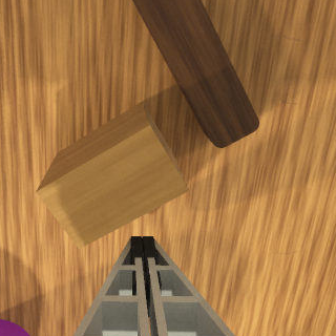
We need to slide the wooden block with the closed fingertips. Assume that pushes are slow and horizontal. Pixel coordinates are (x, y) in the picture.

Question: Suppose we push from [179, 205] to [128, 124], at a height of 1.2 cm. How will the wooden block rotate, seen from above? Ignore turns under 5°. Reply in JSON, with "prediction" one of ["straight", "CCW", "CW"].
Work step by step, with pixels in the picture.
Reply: In the picture, it goes mostly up.
The center of mass is at [113, 168]. Projected to the push's height, it's at [113, 159].
The push's line passes right of the center of mass.
Pushing up, right of the center of mass, turns it counterclockwise.
Answer: {"prediction": "CCW"}
